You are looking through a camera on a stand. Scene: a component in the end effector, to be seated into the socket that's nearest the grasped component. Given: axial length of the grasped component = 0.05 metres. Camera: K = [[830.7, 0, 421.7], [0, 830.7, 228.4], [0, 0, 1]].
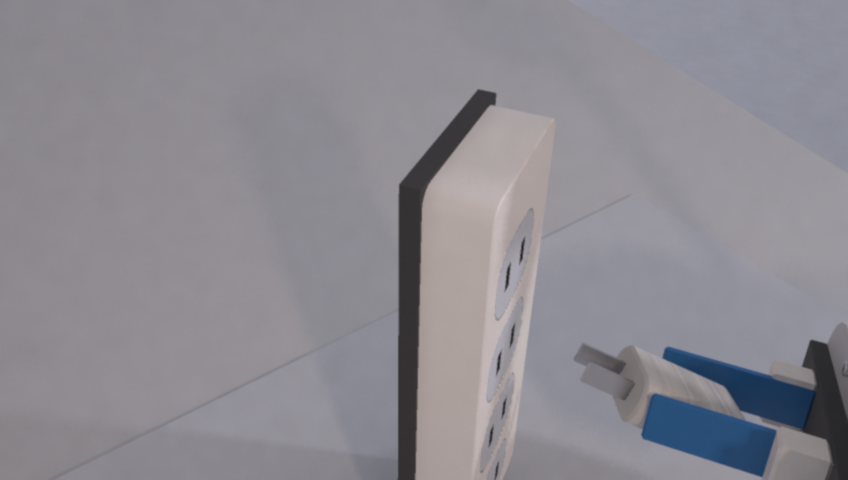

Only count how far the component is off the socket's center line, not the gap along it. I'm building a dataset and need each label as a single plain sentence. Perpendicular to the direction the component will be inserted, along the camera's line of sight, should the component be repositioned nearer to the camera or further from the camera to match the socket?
It should be repositioned nearer to the camera.

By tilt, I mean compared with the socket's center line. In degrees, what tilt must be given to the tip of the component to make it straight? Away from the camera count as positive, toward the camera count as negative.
+25°

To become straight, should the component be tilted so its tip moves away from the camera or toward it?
It should be tilted so its tip moves away from the camera.

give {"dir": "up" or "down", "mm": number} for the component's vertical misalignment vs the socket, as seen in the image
{"dir": "up", "mm": 3}

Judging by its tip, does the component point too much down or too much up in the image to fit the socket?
up

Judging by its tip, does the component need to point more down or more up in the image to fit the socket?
down

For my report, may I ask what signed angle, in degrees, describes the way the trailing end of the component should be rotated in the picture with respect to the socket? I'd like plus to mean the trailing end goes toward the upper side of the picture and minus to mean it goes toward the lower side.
+7°
